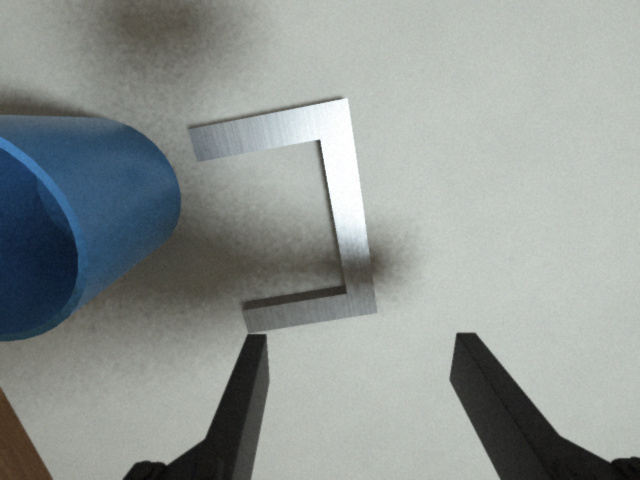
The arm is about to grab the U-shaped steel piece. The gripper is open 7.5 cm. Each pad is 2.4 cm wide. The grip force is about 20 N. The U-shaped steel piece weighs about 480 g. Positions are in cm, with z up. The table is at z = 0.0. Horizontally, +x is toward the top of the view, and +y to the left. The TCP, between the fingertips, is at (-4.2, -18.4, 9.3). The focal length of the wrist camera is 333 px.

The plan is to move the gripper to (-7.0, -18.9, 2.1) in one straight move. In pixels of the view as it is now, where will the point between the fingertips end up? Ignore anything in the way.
(353, 319)

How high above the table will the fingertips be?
2.1 cm

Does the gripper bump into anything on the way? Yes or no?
No
